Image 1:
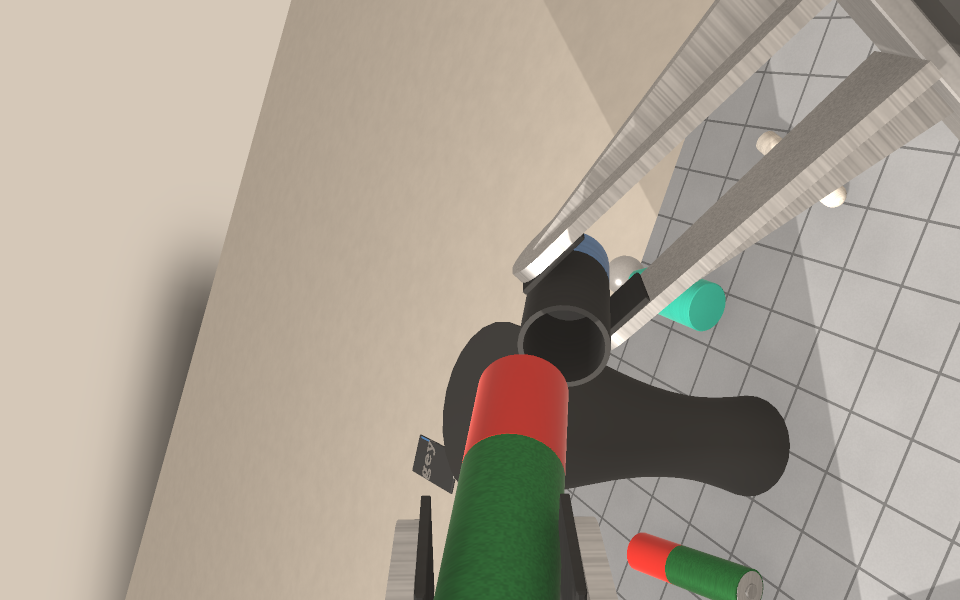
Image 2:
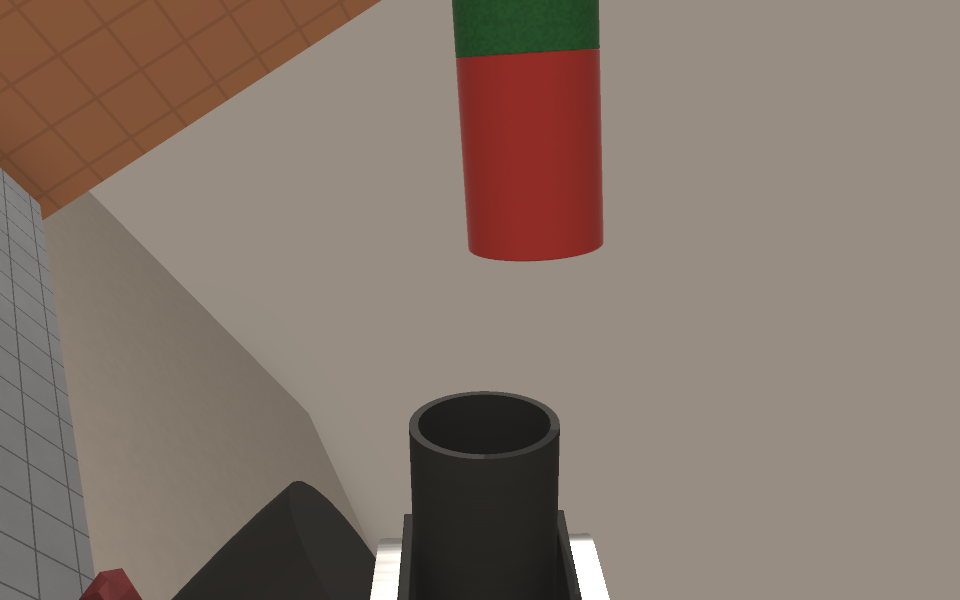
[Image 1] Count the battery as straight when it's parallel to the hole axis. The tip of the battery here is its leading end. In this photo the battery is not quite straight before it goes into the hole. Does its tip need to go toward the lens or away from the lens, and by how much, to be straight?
Away from the lens, 3.4°
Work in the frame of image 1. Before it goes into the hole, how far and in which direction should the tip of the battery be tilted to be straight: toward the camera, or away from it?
3.4° away from the camera
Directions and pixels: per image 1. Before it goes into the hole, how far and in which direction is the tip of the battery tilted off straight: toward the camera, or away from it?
3.4° toward the camera
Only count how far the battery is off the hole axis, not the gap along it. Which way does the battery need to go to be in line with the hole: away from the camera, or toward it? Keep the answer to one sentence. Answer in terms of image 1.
It needs to go away from the camera.
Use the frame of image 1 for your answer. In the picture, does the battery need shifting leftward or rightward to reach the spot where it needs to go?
It needs shifting rightward.
